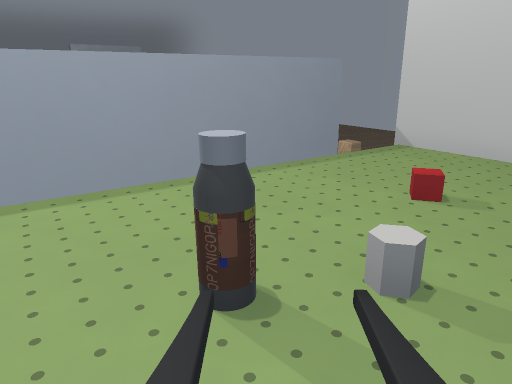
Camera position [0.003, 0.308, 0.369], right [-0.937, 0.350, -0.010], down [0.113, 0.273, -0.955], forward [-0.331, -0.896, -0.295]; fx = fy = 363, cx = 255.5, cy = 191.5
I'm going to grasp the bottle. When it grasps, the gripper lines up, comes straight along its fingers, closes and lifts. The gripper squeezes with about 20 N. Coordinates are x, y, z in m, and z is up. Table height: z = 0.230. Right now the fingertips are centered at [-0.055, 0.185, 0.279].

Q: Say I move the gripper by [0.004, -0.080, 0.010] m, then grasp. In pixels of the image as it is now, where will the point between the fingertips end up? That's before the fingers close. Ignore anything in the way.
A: [222, 214]

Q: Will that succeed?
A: Yes.
